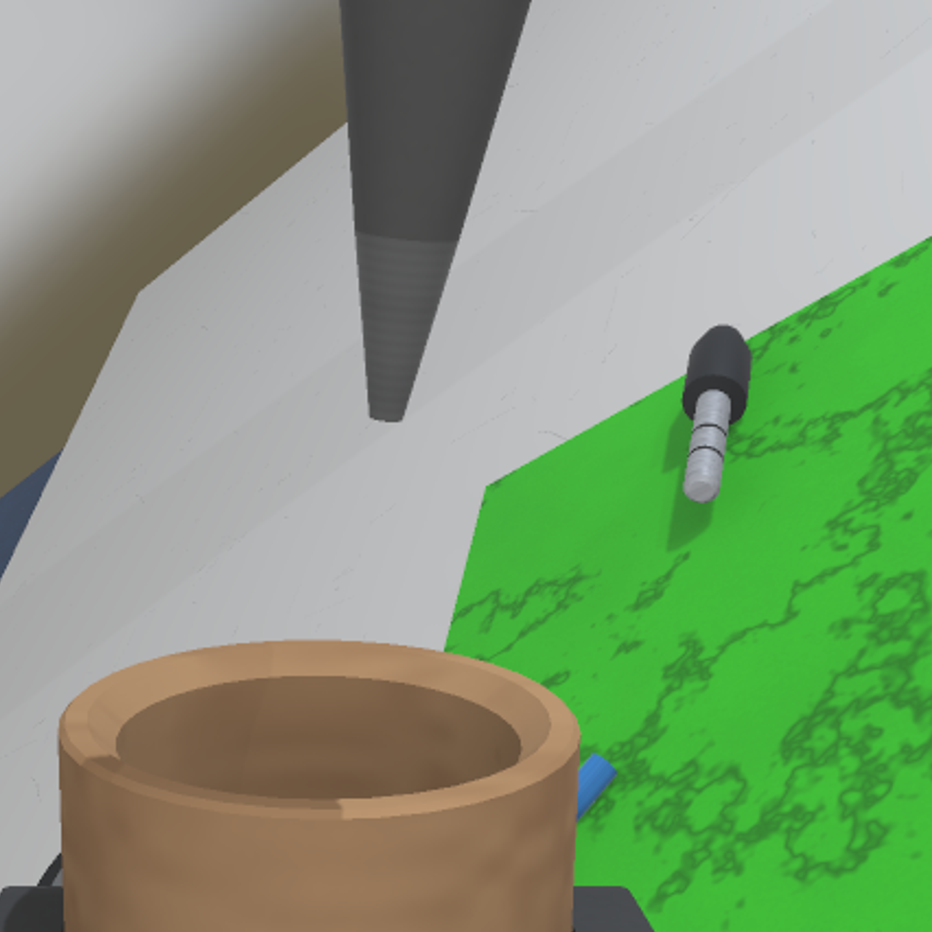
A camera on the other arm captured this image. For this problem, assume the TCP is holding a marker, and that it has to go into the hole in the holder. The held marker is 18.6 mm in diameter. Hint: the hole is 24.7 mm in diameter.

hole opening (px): (318,711)
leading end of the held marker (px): (385,417)
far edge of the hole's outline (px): (322,652)
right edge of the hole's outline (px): (521,714)
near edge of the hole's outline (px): (313,787)
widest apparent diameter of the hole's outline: 407 px
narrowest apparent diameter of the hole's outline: 134 px
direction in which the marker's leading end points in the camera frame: [-0.09, 0.95, 0.31]
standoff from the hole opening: 19.0 mm
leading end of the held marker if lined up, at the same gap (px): (320,402)
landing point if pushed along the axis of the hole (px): (380,745)
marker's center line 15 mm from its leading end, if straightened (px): (390,134)
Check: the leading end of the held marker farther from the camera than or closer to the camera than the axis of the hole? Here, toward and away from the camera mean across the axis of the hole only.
closer
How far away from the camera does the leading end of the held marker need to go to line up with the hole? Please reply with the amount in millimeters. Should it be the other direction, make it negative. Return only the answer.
5.7
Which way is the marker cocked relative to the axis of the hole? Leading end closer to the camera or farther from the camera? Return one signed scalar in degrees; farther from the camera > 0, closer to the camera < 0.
4
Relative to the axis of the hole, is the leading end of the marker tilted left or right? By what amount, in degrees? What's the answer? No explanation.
5 deg left
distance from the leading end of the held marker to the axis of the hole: 6.8 mm
